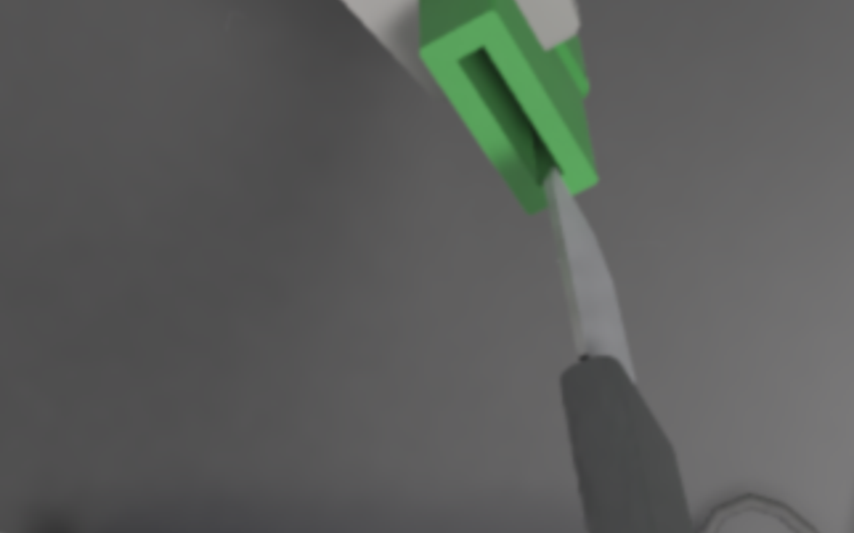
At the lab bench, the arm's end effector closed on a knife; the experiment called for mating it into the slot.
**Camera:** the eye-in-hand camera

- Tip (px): (572, 201)
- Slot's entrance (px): (512, 119)
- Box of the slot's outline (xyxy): [455, 45, 565, 187]
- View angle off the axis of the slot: 30°
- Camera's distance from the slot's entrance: 22.2 cm
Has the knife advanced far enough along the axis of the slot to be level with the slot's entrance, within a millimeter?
No
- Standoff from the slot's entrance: 11.0 mm
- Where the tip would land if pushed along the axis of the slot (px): (566, 163)
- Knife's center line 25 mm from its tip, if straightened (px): (588, 300)
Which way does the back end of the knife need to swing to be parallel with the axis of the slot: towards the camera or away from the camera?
Towards
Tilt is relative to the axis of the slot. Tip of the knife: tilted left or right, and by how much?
Left by 2°
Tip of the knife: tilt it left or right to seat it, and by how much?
Right by 2°
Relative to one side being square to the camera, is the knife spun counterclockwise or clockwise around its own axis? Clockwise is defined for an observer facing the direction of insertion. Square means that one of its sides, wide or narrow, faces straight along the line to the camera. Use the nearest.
Counterclockwise
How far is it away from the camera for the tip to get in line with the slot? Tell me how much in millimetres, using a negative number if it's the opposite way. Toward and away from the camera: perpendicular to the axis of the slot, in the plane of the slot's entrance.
-8.9
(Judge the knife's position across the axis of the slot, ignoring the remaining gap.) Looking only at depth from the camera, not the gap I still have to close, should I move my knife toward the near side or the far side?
Toward the near side.
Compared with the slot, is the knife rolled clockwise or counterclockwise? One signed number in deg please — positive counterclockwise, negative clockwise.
-3
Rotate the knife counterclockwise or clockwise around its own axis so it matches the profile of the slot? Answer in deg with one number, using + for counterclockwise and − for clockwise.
3
